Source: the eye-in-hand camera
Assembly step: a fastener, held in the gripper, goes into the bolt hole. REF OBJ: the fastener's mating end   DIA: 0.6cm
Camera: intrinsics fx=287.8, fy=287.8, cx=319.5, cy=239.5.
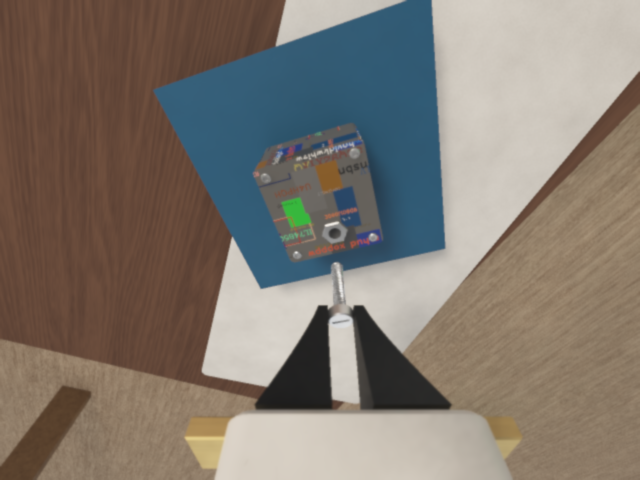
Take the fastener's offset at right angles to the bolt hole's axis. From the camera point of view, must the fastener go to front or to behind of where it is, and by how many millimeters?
To front, 8.6 mm
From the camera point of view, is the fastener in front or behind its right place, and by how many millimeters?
Behind, 8.6 mm
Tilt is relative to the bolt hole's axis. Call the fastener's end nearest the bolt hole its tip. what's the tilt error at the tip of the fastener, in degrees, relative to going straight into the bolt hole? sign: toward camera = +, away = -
+7.4°
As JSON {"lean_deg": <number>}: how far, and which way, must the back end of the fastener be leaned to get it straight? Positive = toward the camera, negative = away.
{"lean_deg": 7.4}
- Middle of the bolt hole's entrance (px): (334, 233)
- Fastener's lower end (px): (336, 266)
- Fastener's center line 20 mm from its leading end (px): (339, 296)
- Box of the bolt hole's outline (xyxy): [328, 228, 341, 238]
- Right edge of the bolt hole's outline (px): (341, 233)
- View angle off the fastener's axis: 46.2°
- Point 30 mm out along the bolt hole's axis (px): (337, 267)
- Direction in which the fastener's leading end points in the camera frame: [-0.01, -0.65, 0.76]
